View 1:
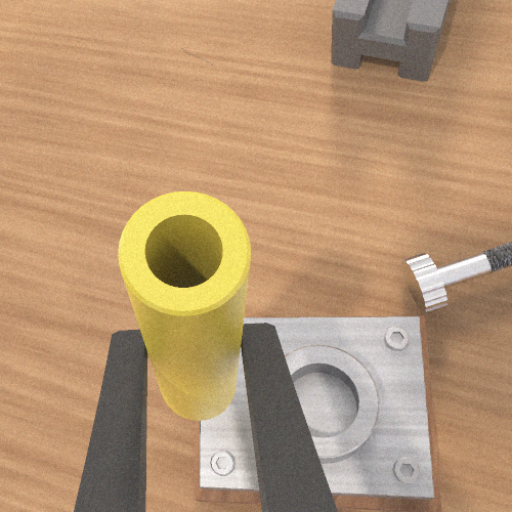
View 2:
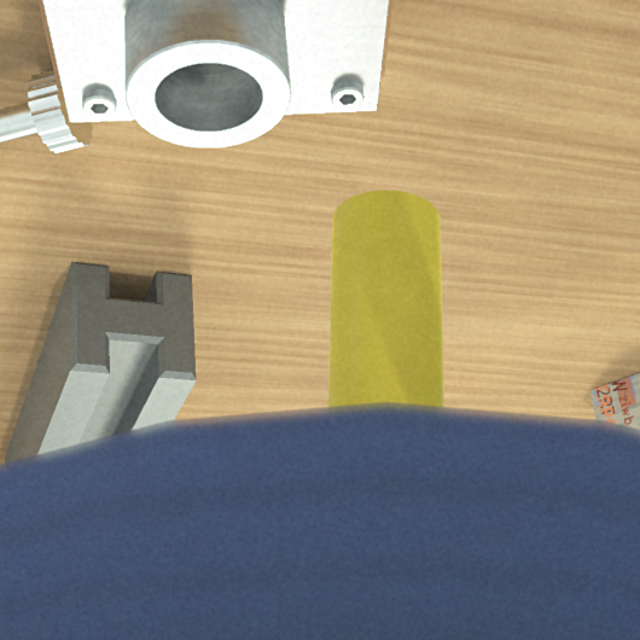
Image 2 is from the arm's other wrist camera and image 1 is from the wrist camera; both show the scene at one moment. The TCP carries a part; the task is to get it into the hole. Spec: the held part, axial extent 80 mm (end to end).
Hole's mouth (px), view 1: [320, 399]
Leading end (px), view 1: [197, 382]
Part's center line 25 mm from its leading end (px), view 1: [194, 355]
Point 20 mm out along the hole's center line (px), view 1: [320, 384]
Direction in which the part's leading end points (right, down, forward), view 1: [0.14, 0.37, 0.92]
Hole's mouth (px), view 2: [209, 98]
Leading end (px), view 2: [386, 220]
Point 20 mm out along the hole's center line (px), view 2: [215, 210]
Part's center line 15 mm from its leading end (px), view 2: [386, 313]
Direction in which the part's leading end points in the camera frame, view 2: [0.00, -0.88, 0.47]
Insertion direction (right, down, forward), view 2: [-0.11, -0.87, 0.48]
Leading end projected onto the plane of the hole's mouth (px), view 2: [369, 90]
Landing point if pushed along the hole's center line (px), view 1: [211, 400]
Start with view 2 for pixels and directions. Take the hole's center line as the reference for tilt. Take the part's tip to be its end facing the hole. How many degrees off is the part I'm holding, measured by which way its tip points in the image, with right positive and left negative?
6°
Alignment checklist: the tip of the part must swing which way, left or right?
left
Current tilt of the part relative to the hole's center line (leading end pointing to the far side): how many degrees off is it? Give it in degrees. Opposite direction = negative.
-1
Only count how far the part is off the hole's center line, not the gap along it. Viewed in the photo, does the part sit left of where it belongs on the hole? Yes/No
No
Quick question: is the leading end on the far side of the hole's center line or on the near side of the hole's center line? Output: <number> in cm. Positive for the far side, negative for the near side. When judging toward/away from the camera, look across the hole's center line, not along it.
0.11
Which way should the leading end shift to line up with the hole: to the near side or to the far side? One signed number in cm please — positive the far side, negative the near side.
-0.11
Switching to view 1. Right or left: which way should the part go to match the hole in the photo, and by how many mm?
Right, 23.8 mm
